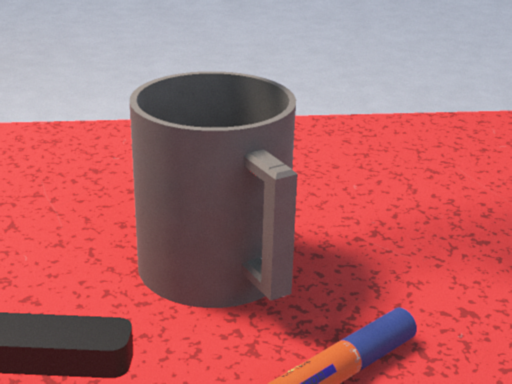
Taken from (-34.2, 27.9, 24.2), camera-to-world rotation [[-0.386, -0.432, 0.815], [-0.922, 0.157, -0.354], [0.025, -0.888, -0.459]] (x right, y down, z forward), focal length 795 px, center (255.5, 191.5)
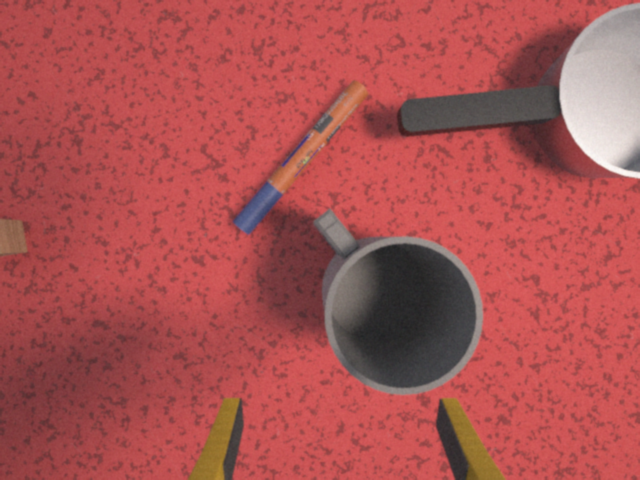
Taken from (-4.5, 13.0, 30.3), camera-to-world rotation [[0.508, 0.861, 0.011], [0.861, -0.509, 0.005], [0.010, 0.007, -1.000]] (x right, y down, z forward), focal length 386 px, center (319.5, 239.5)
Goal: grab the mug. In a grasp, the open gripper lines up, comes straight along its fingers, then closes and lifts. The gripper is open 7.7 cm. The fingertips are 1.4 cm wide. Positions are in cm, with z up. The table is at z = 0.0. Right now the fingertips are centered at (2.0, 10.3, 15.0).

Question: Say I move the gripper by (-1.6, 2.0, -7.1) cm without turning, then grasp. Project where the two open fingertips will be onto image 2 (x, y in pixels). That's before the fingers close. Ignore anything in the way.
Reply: (281, 315) and (413, 315)

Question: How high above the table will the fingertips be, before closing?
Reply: 7.9 cm

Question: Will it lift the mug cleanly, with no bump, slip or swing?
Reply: Yes.

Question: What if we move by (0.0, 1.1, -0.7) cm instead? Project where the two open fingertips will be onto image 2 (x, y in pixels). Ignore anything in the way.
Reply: (269, 390) and (454, 390)

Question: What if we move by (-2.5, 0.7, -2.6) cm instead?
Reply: (237, 332) and (404, 332)

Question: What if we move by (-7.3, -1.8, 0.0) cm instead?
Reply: (107, 275) and (303, 276)
